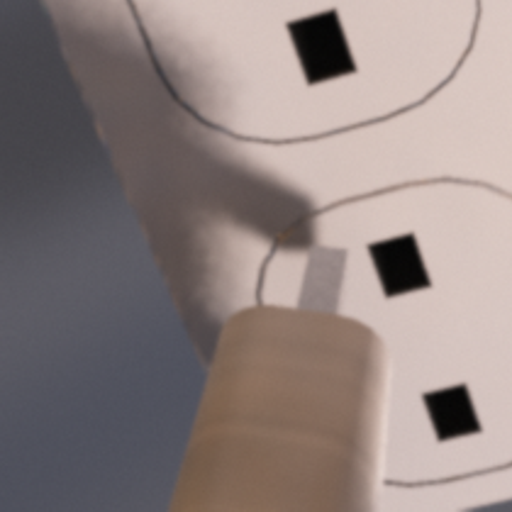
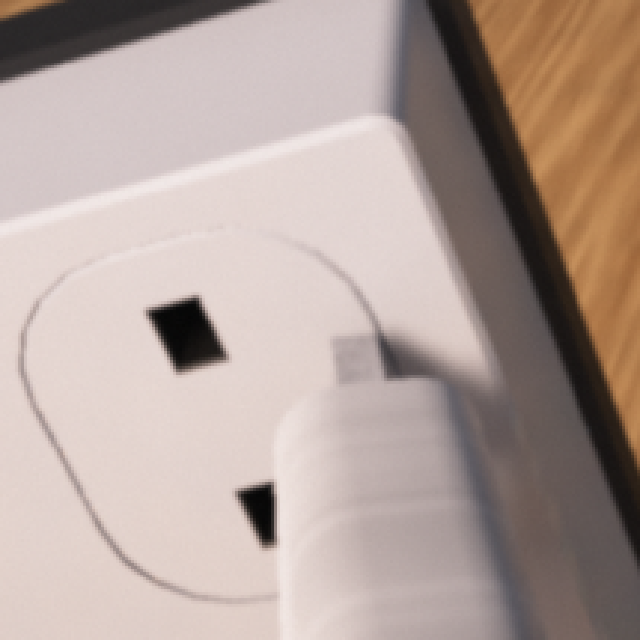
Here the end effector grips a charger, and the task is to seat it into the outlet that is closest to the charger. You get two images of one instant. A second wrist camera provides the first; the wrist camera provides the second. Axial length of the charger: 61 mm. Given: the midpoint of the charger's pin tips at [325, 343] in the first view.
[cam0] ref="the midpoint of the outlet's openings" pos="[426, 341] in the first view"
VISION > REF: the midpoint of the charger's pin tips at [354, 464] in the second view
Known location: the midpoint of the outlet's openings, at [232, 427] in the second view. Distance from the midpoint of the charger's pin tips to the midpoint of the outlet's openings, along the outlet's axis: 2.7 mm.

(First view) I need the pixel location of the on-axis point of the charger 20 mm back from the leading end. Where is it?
[297, 492]
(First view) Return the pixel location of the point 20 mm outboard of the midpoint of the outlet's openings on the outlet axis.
[450, 479]
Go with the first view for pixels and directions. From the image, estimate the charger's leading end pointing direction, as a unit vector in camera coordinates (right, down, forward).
[0.20, -0.44, 0.87]
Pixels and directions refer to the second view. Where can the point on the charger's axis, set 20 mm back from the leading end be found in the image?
[382, 624]
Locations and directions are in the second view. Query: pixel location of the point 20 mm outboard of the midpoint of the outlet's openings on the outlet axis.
[198, 593]
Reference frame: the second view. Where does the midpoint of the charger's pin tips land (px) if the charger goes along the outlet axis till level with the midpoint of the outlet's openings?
[355, 444]
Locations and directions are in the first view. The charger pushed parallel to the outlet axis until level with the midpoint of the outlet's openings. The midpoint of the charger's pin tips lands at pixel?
[324, 327]
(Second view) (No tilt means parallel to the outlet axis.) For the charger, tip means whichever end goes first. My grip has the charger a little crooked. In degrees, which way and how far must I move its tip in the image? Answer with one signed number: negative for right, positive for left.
-10°
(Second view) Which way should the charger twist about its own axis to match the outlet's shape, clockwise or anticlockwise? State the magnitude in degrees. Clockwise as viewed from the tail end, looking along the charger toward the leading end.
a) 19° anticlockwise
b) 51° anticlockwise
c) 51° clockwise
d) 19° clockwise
a
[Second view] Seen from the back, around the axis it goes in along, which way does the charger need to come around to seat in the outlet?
Counterclockwise
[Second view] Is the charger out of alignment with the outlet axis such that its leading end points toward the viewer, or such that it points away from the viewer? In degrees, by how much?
away, 5°
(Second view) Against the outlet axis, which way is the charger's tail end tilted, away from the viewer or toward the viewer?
toward
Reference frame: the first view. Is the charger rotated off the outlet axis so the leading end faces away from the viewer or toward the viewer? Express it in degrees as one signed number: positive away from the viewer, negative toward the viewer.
-2
